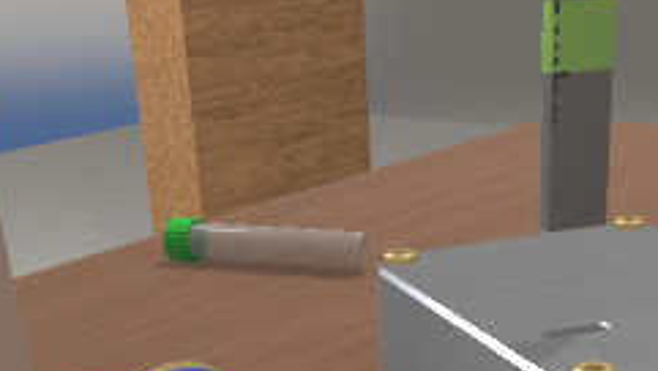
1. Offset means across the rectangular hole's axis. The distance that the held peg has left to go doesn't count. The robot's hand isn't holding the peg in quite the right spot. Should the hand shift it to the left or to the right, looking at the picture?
It should shift it to the right.
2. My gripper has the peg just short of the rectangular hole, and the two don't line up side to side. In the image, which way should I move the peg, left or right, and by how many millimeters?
Right, 0.8 mm
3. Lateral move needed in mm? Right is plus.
0.8 mm
